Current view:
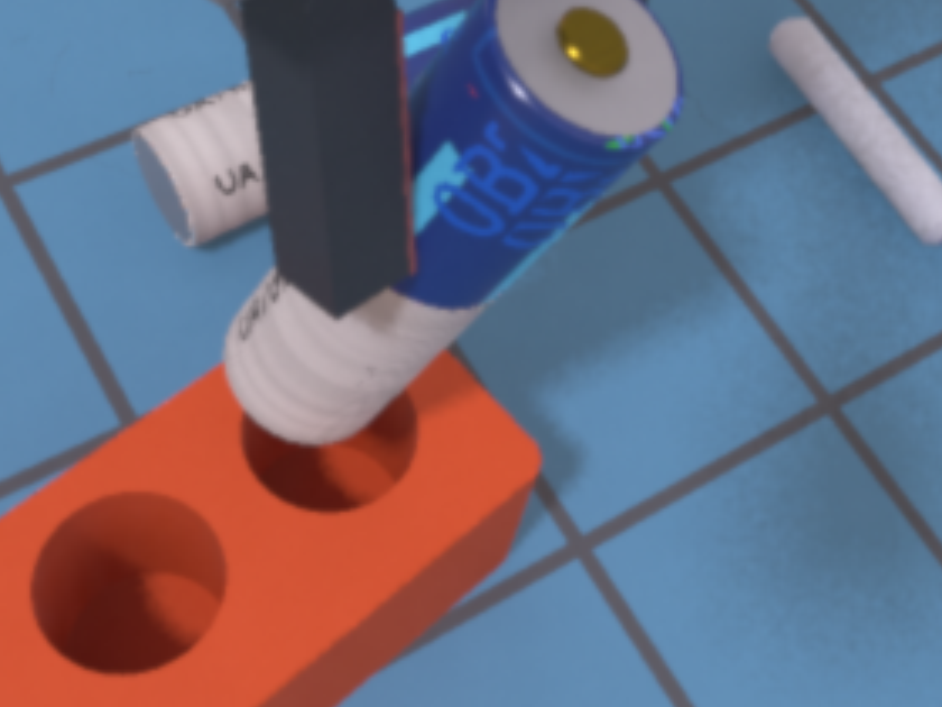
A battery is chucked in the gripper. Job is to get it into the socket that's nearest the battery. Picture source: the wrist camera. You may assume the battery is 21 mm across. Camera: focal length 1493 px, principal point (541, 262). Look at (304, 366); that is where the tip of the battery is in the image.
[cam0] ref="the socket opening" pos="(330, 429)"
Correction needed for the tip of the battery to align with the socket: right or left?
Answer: Right
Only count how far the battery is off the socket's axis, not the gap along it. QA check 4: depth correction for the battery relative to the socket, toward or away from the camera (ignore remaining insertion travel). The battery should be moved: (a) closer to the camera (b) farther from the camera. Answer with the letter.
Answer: a
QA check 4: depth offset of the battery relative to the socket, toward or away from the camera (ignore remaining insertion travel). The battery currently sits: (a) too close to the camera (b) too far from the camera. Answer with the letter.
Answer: b
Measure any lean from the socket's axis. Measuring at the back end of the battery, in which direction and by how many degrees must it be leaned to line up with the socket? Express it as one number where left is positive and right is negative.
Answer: +20.8°
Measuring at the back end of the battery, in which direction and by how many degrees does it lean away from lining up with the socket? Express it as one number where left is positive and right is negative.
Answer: -20.8°
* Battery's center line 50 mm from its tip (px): (487, 160)
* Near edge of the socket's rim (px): (327, 513)
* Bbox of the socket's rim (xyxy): [240, 350, 418, 513]
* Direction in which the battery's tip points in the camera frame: [-0.49, 0.46, 0.74]
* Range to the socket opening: 20.1 cm
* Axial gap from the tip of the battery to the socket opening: 14 mm
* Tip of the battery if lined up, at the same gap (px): (333, 382)
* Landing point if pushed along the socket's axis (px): (303, 414)
